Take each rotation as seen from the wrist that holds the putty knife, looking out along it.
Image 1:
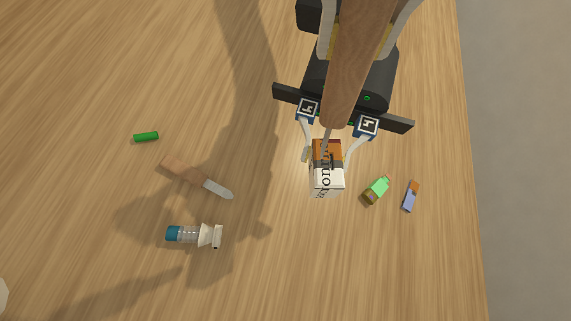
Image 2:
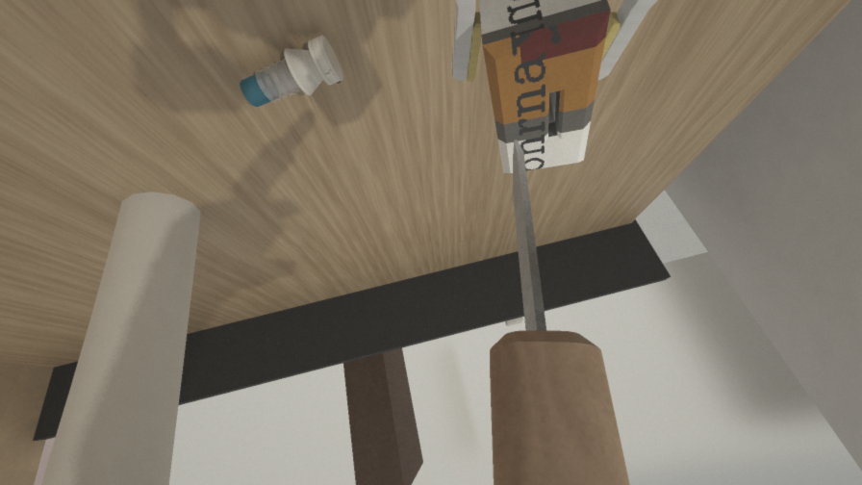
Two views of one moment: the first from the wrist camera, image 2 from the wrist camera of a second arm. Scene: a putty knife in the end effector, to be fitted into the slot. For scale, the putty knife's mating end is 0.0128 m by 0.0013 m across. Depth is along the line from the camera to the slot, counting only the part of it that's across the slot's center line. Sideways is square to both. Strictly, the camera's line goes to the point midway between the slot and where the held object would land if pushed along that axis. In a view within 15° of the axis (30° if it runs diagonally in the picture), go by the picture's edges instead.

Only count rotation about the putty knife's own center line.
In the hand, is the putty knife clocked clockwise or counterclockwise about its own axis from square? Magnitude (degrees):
clockwise, 8 deg
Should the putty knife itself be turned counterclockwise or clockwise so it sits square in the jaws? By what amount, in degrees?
counterclockwise, 8 deg
